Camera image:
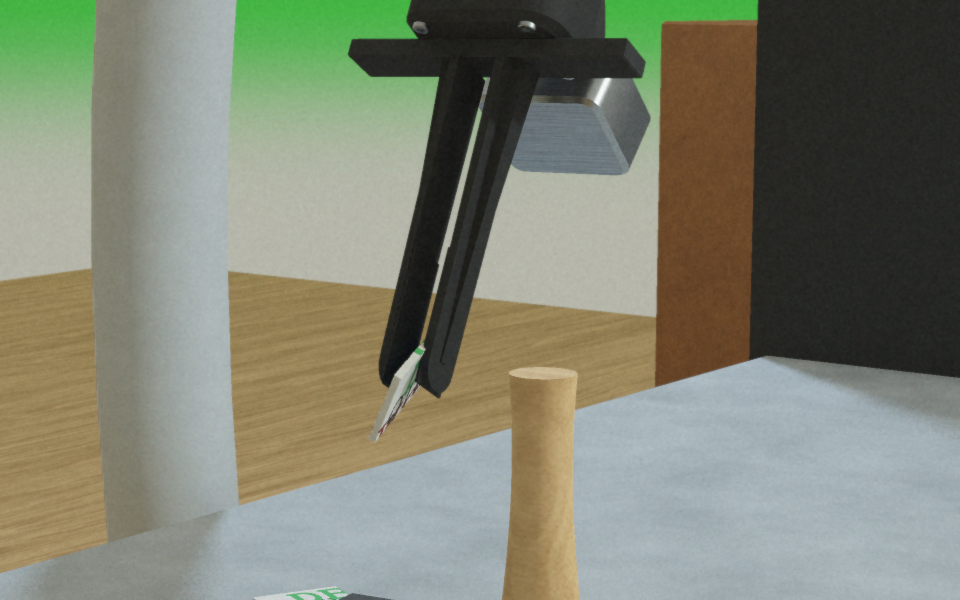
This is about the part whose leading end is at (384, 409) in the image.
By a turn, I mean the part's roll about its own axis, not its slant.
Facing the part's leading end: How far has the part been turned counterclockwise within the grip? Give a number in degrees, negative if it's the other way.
-31.7
